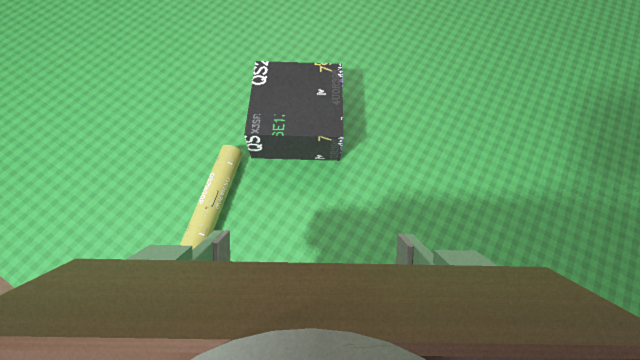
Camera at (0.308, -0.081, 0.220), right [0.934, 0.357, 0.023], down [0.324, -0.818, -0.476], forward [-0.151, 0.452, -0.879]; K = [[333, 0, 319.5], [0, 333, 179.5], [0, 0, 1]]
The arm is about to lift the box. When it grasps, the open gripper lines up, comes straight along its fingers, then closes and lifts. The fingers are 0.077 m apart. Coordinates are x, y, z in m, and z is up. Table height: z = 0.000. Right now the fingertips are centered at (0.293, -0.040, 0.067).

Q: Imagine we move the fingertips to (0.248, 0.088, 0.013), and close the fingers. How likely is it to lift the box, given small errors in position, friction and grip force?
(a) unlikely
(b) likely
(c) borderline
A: a
